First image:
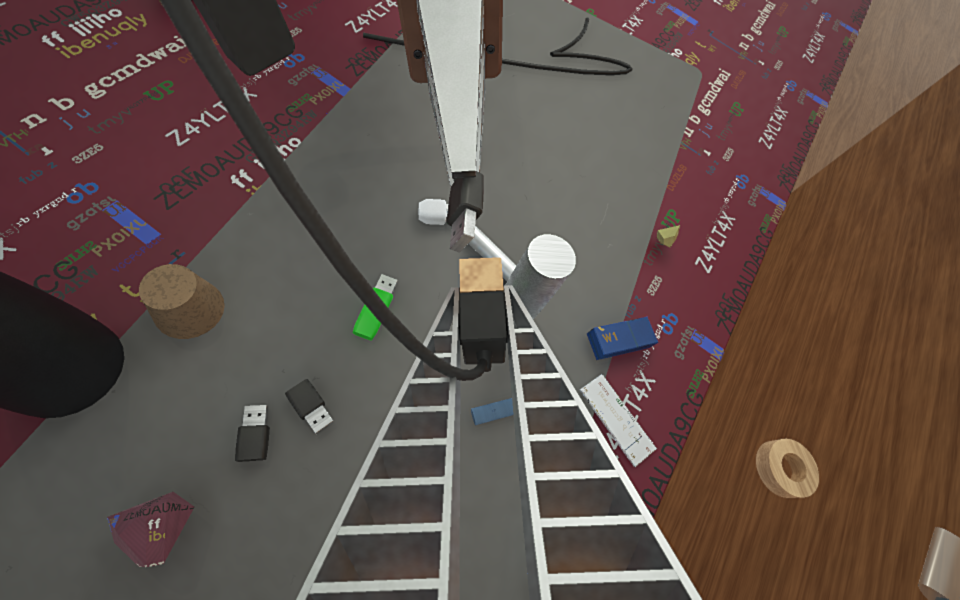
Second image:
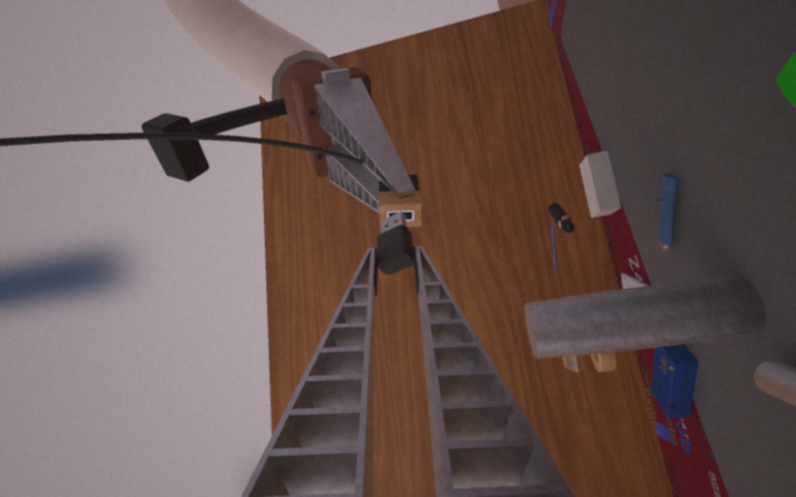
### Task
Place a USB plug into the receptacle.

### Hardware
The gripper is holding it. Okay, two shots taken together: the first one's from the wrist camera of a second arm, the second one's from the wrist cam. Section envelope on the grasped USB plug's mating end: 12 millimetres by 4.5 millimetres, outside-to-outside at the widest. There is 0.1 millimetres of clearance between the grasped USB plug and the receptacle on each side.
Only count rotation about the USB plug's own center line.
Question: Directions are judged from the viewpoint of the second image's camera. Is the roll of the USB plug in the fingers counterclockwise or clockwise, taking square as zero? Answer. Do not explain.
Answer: Counterclockwise

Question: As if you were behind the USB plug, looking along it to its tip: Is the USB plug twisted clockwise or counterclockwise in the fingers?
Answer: Counterclockwise

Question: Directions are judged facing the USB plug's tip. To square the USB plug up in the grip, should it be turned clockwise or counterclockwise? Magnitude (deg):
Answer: Counterclockwise, 30°

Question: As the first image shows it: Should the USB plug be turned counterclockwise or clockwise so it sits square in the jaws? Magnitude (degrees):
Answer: Counterclockwise, 30°
